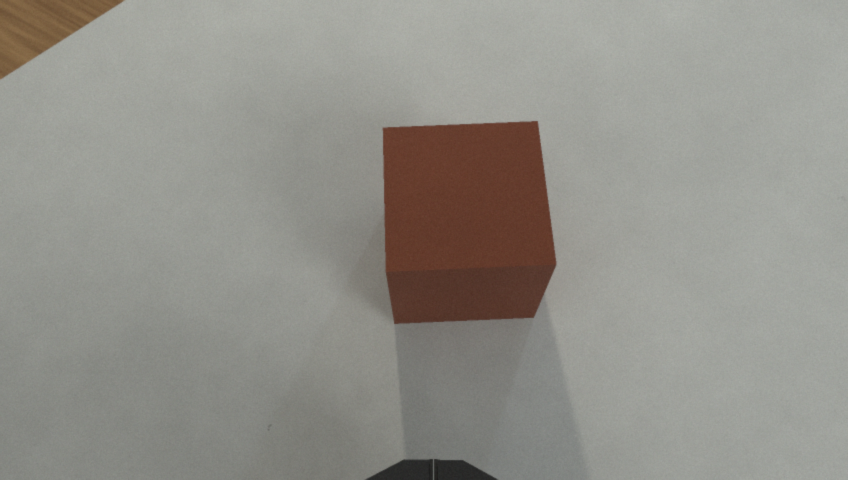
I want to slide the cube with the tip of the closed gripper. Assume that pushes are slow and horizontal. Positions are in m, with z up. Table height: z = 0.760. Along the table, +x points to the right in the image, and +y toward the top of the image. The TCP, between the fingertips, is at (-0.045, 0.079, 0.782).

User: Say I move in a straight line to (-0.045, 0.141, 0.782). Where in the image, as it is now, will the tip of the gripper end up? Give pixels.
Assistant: (431, 231)

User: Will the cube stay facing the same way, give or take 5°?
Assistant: No
